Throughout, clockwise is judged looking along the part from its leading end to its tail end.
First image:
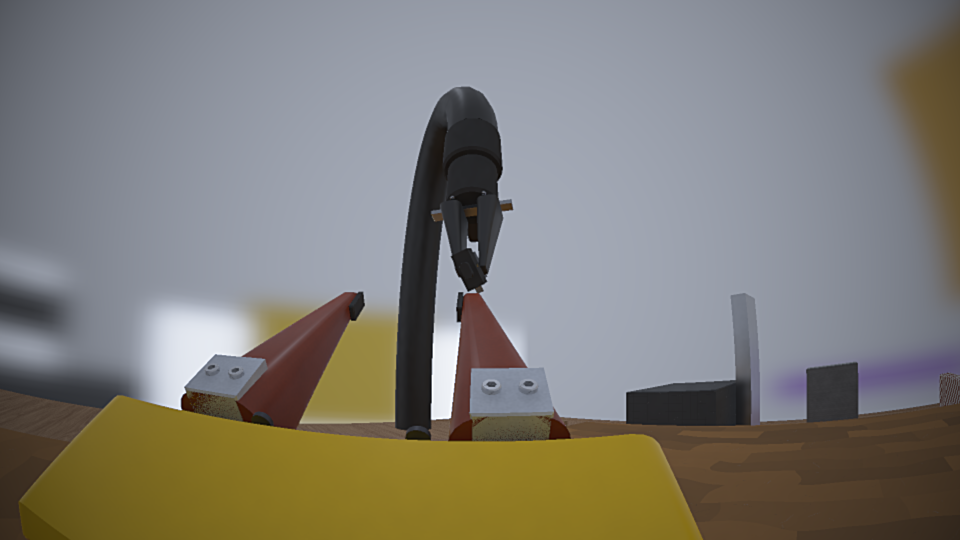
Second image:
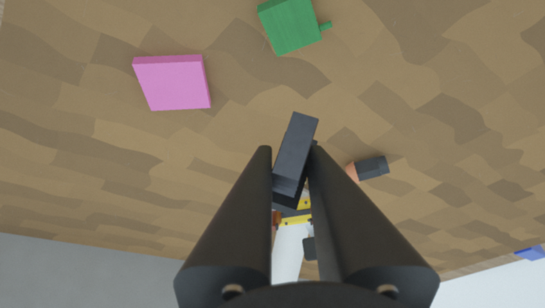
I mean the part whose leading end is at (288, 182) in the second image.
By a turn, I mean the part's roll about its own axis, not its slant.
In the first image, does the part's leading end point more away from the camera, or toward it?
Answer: Toward
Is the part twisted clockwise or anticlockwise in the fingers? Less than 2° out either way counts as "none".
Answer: Anticlockwise
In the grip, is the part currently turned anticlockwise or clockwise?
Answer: Anticlockwise
